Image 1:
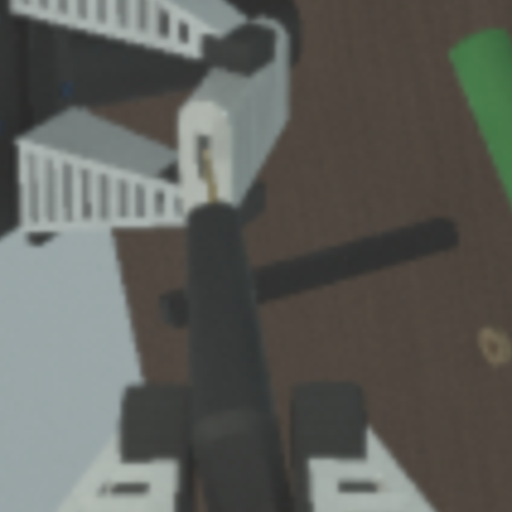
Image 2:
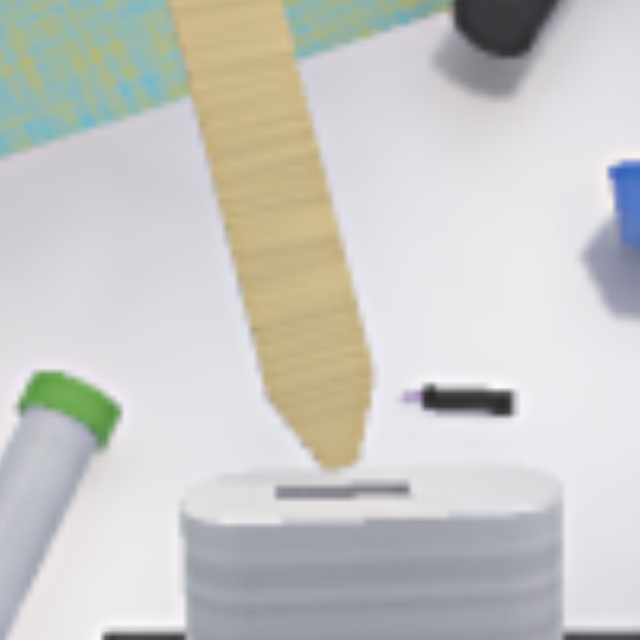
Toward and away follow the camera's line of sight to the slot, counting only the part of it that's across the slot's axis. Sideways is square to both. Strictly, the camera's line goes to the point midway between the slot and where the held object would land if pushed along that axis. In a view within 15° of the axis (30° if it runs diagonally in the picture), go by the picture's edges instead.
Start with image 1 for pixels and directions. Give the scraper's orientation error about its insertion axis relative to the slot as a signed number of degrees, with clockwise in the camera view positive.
-12°

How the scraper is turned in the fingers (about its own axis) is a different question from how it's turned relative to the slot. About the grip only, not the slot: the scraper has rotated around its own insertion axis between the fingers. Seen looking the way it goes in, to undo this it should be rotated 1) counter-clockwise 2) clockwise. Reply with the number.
2

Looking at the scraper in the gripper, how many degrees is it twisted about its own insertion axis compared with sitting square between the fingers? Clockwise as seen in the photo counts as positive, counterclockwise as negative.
-11°

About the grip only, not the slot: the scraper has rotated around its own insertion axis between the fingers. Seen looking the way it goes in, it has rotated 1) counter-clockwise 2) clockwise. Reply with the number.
1

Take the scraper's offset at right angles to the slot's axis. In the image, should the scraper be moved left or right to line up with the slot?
Left

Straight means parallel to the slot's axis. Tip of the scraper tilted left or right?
Left

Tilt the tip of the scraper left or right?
Right

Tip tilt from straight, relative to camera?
20° away from the camera.

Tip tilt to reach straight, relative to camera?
20° toward the camera.

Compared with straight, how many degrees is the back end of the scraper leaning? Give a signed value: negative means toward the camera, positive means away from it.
-20°
